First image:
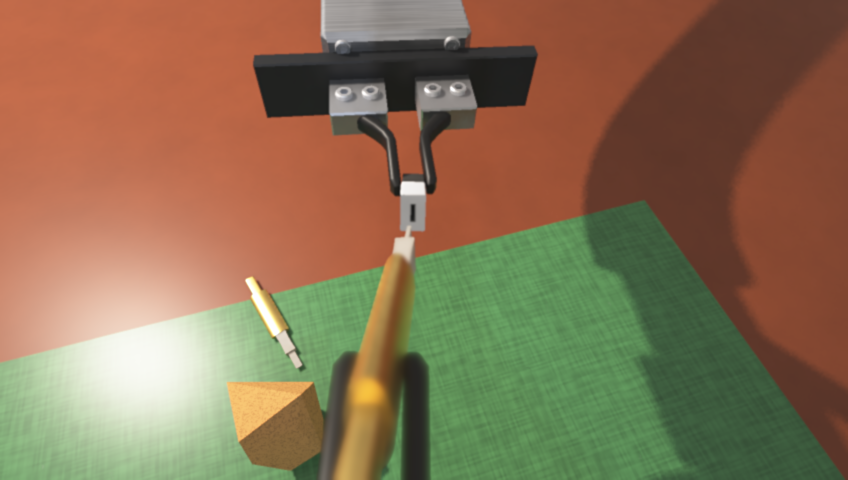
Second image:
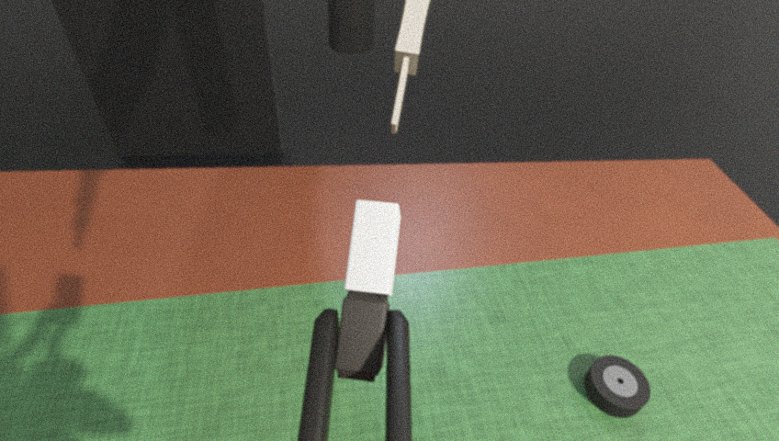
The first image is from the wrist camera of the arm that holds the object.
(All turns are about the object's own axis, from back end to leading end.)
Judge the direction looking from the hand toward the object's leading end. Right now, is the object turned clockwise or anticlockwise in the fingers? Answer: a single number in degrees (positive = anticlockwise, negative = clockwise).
4.0
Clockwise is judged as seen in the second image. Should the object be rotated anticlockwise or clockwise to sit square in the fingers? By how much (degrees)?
anticlockwise, 4.0 degrees
